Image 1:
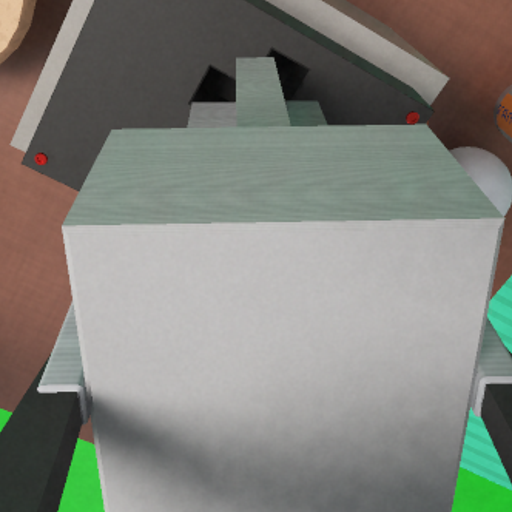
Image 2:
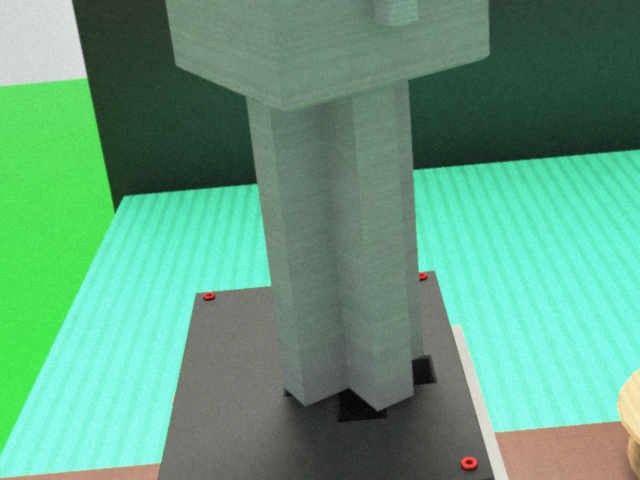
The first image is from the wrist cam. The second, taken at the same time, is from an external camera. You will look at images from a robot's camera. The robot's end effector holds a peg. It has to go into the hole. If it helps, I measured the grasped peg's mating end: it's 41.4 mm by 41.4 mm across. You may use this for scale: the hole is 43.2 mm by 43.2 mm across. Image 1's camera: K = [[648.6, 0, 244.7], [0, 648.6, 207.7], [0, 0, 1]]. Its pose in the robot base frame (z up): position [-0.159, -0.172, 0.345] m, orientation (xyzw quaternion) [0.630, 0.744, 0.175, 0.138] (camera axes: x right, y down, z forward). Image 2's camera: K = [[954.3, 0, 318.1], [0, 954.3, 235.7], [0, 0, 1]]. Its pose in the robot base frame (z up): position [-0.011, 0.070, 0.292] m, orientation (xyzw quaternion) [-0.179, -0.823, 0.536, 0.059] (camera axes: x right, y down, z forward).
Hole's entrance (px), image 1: (257, 116)
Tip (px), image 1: (255, 119)
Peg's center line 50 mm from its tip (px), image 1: (260, 178)
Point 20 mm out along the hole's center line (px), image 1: (259, 136)
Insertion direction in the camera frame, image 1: [-0.02, -0.43, 0.90]
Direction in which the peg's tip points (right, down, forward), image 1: [-0.02, -0.43, 0.90]
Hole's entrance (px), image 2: (358, 375)
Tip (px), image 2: (355, 370)
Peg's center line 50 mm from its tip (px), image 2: (340, 216)
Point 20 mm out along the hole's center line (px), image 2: (353, 316)
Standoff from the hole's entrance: 0.0014 m
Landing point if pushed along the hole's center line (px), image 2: (355, 374)
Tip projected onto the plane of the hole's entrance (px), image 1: (254, 118)
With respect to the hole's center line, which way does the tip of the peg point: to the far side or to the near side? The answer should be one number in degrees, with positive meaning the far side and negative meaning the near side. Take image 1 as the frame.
0
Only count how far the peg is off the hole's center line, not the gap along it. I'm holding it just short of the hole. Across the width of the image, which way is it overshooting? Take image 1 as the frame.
To the left.
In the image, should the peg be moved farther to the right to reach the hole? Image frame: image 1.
Yes
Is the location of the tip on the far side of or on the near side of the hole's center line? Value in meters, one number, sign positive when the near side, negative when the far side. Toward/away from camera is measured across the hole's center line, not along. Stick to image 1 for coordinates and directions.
-0.0006
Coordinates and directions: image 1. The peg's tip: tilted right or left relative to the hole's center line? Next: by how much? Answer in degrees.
0 degrees
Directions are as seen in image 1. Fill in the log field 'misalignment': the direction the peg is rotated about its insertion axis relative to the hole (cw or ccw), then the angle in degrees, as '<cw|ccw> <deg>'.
ccw 30
